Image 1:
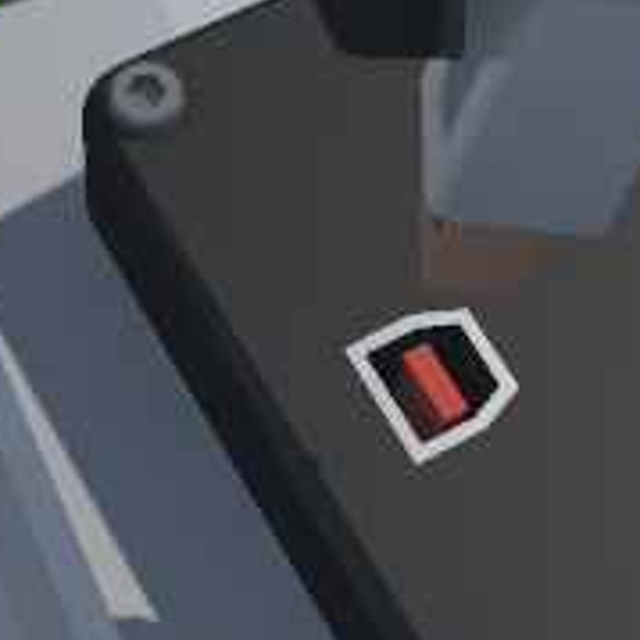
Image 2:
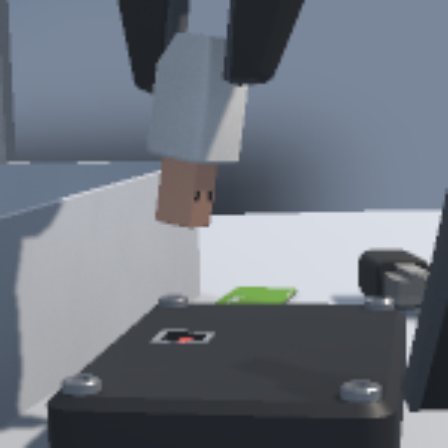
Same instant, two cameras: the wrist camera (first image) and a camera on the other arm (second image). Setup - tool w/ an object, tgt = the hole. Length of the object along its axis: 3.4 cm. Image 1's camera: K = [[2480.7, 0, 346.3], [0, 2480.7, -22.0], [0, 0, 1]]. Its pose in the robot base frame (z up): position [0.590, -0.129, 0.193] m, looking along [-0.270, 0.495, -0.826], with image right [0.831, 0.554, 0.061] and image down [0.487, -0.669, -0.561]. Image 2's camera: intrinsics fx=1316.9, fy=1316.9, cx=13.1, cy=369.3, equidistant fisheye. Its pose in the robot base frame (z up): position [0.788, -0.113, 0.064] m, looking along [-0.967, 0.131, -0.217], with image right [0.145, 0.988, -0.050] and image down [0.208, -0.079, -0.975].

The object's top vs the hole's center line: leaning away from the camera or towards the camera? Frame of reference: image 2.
Towards
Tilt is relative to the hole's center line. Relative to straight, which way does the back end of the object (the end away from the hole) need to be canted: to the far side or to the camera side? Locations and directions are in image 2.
Far side
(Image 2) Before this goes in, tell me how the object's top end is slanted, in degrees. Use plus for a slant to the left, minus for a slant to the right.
-8.8°
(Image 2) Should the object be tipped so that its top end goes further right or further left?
left
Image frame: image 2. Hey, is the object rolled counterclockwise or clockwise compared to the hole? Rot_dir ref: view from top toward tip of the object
Clockwise
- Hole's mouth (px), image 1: (436, 376)
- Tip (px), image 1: (470, 246)
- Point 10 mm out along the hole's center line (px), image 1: (448, 319)
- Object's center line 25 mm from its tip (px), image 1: (564, 38)
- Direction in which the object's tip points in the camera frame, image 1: [-0.20, 0.61, 0.77]
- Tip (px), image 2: (184, 223)
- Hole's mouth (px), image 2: (183, 336)
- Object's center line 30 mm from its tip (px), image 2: (204, 59)
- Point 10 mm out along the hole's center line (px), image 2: (182, 283)
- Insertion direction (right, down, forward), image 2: [0.05, 0.97, 0.22]
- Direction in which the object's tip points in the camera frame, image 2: [-0.10, 0.96, 0.27]
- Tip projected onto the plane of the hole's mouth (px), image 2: (187, 336)
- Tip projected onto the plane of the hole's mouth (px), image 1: (443, 372)
